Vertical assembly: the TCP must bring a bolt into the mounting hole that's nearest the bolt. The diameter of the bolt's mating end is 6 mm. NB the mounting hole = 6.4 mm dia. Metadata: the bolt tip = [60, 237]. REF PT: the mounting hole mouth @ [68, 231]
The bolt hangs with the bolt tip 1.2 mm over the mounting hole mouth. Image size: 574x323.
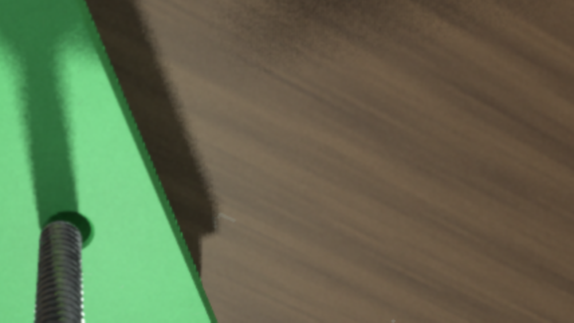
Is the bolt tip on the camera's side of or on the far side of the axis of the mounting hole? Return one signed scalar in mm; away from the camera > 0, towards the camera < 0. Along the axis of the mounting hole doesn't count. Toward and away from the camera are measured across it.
-0.2

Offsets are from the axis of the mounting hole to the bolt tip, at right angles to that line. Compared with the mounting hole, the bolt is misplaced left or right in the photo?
Left

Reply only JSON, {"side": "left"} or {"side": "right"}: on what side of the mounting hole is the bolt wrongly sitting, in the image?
{"side": "left"}

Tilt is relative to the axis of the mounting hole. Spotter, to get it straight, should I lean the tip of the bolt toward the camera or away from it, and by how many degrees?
Toward the camera, 1.6°
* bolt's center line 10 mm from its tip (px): [59, 294]
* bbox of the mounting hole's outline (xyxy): [45, 213, 91, 249]
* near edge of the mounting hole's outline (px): [68, 213]
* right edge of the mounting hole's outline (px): [91, 231]
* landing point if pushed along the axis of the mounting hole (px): [60, 231]
